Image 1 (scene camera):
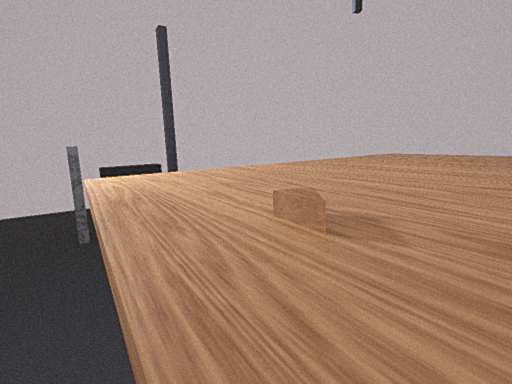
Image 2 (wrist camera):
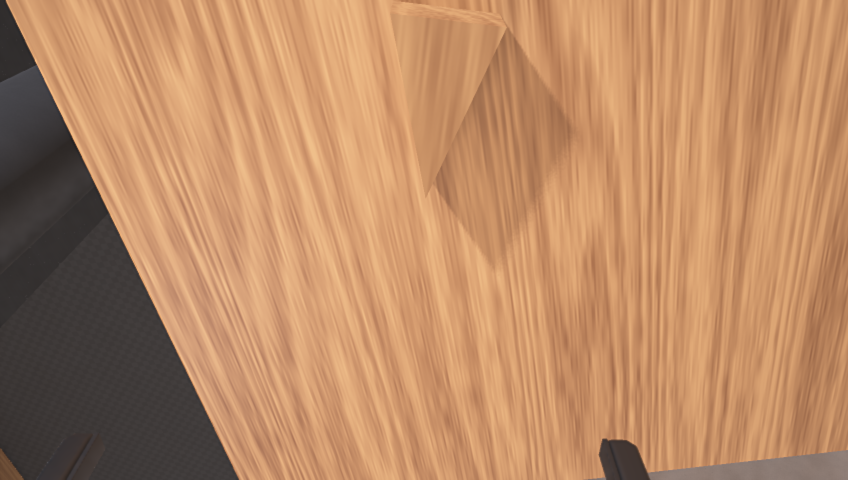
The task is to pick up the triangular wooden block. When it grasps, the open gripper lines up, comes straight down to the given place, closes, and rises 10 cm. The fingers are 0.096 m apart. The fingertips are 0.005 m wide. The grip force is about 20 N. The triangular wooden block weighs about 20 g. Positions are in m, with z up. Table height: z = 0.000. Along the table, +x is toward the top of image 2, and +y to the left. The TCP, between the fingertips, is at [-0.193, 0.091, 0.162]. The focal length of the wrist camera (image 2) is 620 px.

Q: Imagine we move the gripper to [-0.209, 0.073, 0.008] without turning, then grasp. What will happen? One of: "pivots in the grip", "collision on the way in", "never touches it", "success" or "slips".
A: success

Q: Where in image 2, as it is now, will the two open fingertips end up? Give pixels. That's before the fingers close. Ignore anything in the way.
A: [321, 179] and [549, 182]
